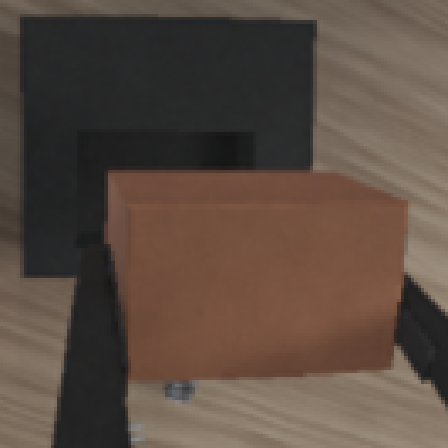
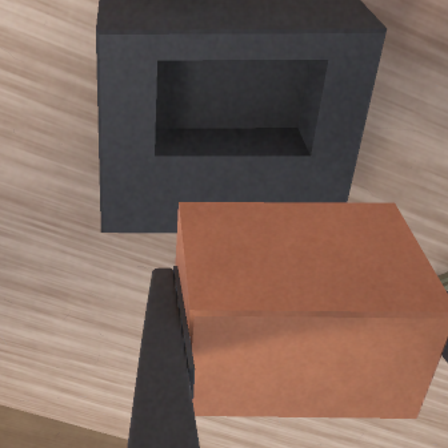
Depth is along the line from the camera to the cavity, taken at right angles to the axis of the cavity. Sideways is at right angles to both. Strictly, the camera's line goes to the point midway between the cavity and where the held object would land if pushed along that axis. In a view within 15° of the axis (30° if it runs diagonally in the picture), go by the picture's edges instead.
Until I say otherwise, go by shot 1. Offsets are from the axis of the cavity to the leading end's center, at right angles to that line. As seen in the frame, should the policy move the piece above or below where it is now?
Below
